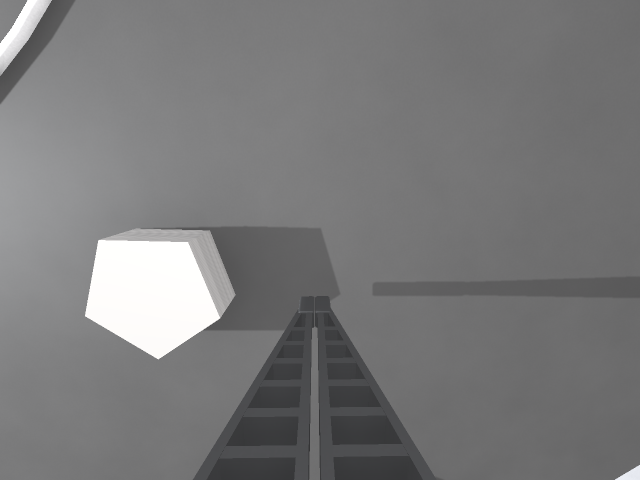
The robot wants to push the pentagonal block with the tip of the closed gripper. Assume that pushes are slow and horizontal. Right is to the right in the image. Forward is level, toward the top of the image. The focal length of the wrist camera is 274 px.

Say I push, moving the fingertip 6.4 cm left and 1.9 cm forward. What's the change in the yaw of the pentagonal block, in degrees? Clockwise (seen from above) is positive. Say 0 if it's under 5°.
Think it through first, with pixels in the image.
The push goes from [314, 303] to [182, 268].
In the image, it goes mostly left.
The center of mass is at [165, 286]. Projected to the push's height, it's at [160, 289].
The push's line passes above the center of mass.
Pushing left, above the center of mass, turns it counterclockwise.
Answer: -17

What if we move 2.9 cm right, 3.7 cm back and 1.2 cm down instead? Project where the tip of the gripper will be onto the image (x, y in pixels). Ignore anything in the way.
[364, 352]

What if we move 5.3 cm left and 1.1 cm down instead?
[216, 294]

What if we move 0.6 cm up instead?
[314, 309]
